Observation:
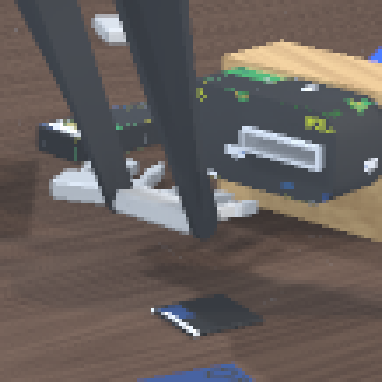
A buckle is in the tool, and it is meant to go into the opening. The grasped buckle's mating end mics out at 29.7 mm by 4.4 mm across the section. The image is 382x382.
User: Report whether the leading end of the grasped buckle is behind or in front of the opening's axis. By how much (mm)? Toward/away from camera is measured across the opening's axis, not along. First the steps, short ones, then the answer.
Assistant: Leading end at x=227, y=198, opening at x=279, y=149
Gap along the axis ≈ 2.7 mm
Pushed straight in, it lands at x=232, y=196
Its miss has a component of 59.0 px away from the viewer
Scale that way ≈ 2.2 px/mm
Offset = 59.0 / 2.2 = 26.8 mm
Answer: 26.8 mm behind

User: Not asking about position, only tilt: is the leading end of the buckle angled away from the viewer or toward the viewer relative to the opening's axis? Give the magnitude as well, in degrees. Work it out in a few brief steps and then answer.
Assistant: If it were straight, the buckle would be seen about 43° from end-on
It's seen about 41° from end-on
Its tail end leans 43 - 41 = 2° toward the viewer, so its leading end points away from the viewer
Answer: 2 degrees away

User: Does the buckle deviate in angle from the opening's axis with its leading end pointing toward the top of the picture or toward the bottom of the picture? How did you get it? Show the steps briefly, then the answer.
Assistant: Leading end at x=227, y=198
30 mm back along its center line: x=169, y=208
If it were straight, that would be at x=169, y=218
The difference has a component of 9.4 px toward the top of the picture
At about 3.03 px/mm, that's 9.4 / 3.03 = 3.1 mm
Its tail end leans asin(3.1 / 30) = 6° that way, so its leading end points toward the bottom of the picture
Answer: down

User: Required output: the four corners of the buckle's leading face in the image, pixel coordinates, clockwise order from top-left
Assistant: x=199, y=183, x=258, y=200, x=257, y=213, x=198, y=195

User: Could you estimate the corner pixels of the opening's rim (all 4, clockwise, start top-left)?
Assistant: x=244, y=132, x=315, y=151, x=315, y=166, x=243, y=147

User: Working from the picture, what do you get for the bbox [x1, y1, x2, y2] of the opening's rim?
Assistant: [243, 132, 315, 166]

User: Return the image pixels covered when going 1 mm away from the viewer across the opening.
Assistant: 2.3

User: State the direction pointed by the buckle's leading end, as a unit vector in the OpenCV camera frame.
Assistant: [0.58, -0.16, 0.80]

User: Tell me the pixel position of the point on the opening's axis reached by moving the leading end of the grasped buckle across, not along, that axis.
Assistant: x=274, y=150
